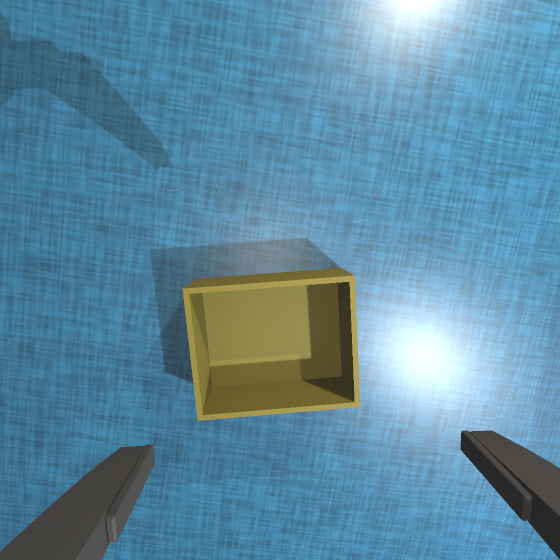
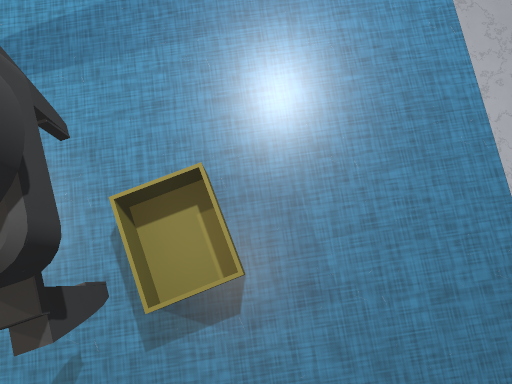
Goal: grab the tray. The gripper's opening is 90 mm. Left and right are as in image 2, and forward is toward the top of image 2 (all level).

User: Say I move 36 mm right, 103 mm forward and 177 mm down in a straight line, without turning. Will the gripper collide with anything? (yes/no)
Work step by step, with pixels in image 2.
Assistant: Path of the gripper's tip: (82, 208) to (197, 144)
Height above the table: 190 mm to 13 mm
After 185 mm, a finger hits the tray at (205, 183).
Answer: yes
